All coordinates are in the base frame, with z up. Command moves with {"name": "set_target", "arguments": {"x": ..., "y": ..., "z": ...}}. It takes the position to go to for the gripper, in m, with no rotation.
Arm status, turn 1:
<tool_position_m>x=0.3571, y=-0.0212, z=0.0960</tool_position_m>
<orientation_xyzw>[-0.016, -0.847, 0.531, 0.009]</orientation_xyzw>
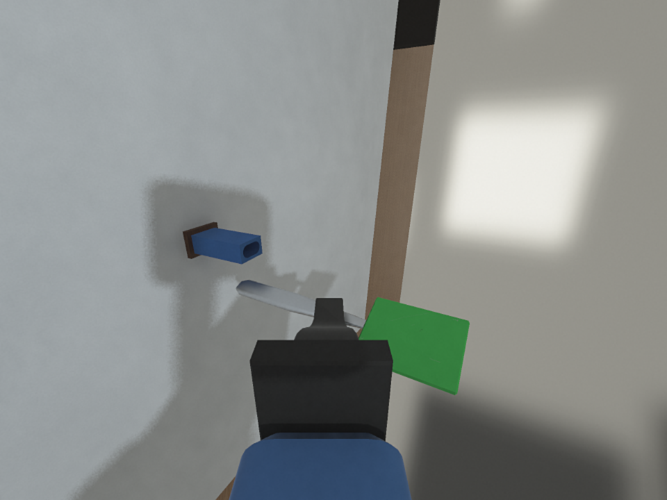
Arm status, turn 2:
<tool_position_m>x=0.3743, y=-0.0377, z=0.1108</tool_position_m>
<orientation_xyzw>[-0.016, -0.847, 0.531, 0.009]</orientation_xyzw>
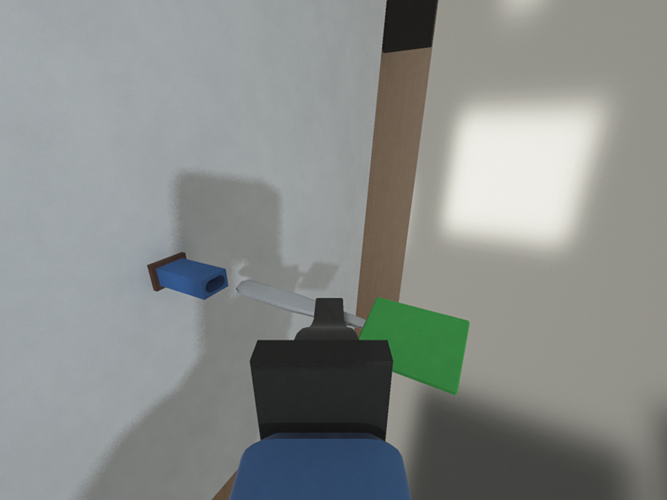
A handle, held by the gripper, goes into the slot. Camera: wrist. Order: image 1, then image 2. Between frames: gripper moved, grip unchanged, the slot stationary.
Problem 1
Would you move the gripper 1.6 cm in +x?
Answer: {"name": "set_target", "arguments": {"x": 0.3903, "y": -0.0377, "z": 0.1108}}

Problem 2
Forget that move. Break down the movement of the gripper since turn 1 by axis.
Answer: x=0.0172, y=-0.0165, z=0.0148

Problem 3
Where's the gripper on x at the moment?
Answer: 0.3743 m
